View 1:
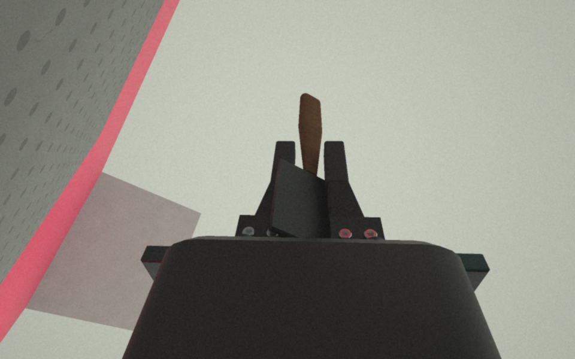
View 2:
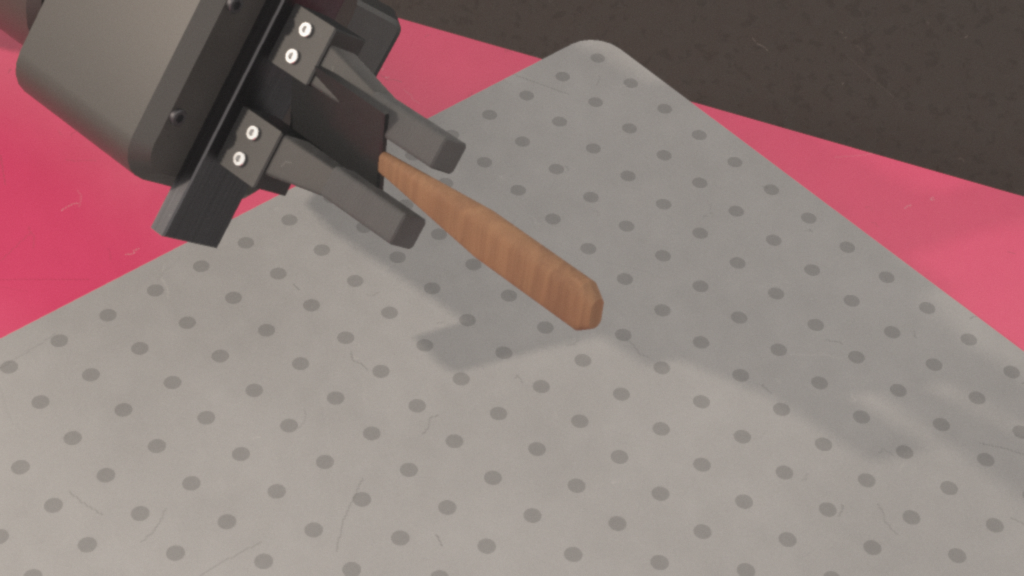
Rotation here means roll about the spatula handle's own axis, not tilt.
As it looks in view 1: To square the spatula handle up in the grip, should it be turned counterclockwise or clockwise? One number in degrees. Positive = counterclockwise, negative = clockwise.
31

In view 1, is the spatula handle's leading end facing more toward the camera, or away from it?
Away

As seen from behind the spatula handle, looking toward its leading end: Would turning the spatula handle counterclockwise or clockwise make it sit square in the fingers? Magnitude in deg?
Counterclockwise, 31°

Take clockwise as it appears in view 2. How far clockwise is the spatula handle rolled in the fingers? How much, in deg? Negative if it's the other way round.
-31
